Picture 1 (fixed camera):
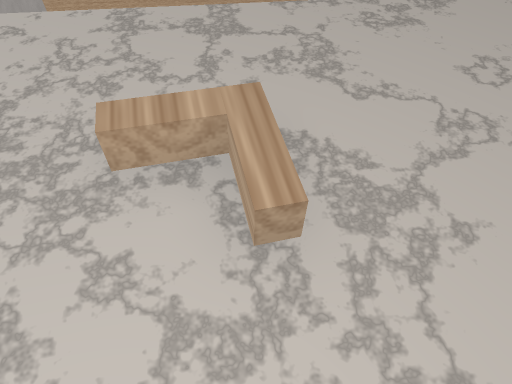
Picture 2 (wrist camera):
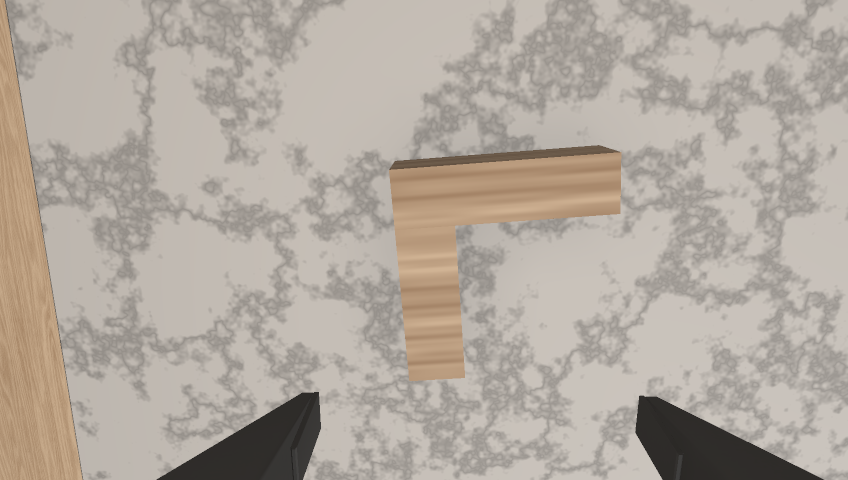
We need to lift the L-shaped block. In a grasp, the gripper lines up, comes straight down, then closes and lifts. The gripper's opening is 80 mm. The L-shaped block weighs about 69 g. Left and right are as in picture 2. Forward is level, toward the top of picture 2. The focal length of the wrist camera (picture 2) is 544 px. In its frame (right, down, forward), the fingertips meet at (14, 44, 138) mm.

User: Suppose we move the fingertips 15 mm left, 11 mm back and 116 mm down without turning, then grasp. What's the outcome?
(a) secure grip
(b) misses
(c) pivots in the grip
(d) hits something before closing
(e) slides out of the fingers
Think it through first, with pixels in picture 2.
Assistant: Open fingertips: (342, 290) and (514, 291)
Their height above the table: 5 mm
Way in: clear.
The fingers overlap it by 25 mm from their tips.
Width at the pads: 24 mm
Once gripped, the pads press on it head-on.
Weight: about 69 g
Center of mass: (470, 233), 35 mm horizontally from the middle of where it's gripped
The pads can hold that.
Answer: a

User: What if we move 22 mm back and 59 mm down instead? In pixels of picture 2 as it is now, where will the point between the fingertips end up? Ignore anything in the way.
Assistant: (464, 374)

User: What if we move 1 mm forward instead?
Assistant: (477, 408)

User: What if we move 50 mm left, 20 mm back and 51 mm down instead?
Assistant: (324, 378)
